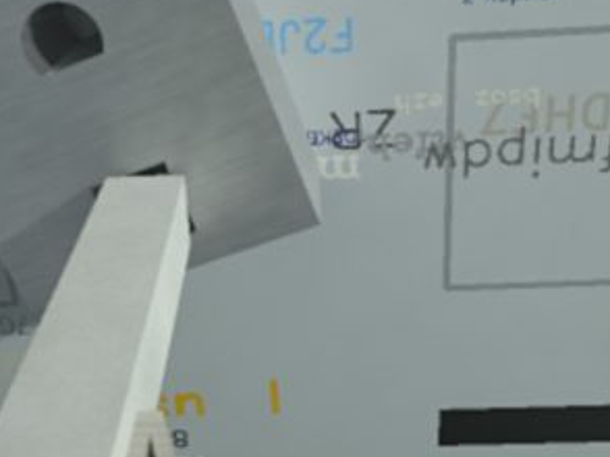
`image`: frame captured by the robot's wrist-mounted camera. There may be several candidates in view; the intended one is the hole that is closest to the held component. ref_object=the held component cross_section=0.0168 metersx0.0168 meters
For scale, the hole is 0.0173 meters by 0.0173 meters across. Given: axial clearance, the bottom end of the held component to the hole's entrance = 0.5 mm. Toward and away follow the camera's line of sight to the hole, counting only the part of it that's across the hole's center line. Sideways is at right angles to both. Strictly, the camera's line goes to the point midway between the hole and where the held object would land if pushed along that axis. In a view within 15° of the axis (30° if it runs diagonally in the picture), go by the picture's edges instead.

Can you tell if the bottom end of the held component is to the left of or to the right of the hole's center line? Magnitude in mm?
right, 1 mm
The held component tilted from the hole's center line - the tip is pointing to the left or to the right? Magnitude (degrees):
left, 2°
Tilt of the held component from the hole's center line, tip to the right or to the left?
left
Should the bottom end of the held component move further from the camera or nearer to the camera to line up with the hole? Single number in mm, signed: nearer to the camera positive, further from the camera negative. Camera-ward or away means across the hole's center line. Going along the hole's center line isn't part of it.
-1
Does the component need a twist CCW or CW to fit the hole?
It needs a 20° twist CCW.
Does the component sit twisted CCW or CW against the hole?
It sits twisted 20° CW.
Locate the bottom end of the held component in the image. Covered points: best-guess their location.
[149, 209]
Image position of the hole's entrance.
[144, 210]
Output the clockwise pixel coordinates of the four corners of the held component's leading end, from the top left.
[112, 179], [180, 177], [185, 238], [120, 240]
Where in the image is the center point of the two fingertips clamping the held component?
[82, 421]
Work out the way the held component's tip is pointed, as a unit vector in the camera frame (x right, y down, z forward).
[0.02, -0.45, 0.89]
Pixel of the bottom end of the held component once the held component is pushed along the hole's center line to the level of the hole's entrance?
[150, 208]
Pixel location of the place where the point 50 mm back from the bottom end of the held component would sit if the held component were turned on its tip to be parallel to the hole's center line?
[102, 327]
